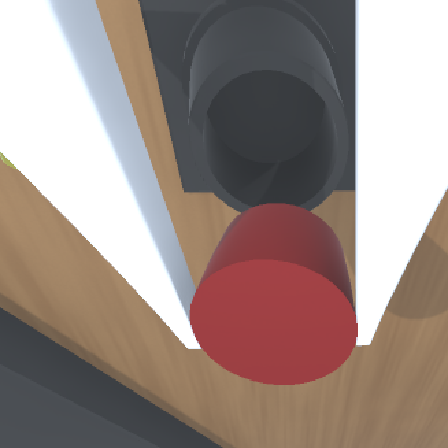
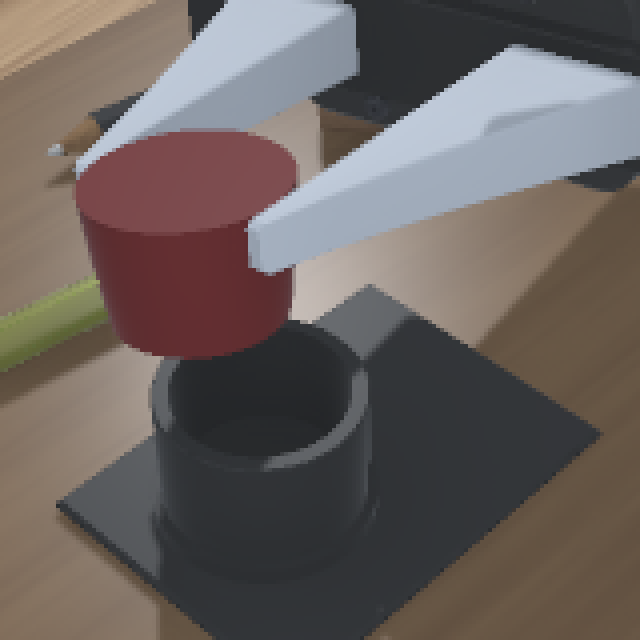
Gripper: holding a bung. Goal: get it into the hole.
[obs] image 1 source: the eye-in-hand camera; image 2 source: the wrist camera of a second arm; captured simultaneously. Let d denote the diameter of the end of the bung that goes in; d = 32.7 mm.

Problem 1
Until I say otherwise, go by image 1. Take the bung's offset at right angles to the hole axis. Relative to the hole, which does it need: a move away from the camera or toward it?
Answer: toward
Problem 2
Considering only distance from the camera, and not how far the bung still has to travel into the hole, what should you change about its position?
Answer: Move it closer to the camera
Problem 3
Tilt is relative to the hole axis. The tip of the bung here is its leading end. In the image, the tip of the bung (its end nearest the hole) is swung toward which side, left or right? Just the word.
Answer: right
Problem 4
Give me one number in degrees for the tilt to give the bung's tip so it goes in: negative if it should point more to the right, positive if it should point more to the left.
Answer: +9°
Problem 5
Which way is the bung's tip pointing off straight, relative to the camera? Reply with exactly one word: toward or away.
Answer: away
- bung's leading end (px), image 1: (283, 263)
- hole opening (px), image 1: (272, 149)
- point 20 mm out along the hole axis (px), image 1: (279, 198)
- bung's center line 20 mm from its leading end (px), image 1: (276, 320)
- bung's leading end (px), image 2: (201, 307)
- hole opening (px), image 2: (260, 389)
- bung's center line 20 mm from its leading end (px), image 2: (188, 199)
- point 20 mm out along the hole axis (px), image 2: (256, 305)
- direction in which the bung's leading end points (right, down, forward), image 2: [0.07, 0.75, 0.66]
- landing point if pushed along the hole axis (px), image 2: (210, 424)
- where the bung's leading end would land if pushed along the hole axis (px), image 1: (274, 195)
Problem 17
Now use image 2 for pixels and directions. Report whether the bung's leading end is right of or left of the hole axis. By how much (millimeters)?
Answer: left, 9.1 mm
